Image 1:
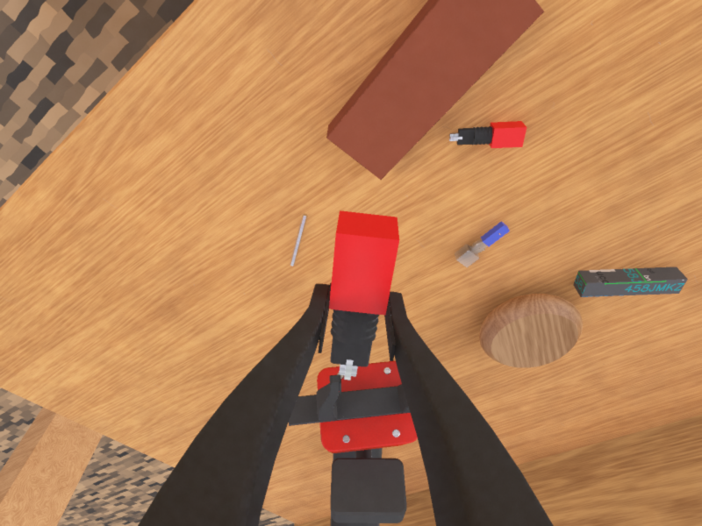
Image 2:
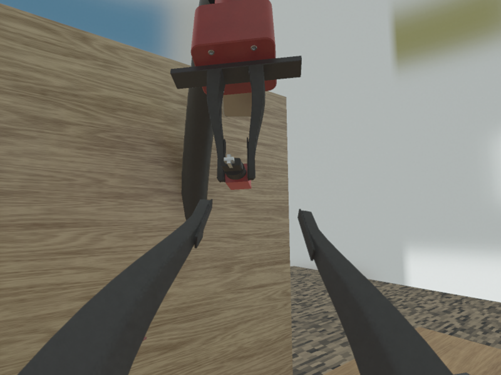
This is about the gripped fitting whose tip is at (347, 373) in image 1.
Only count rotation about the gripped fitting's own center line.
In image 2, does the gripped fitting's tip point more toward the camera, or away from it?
Toward
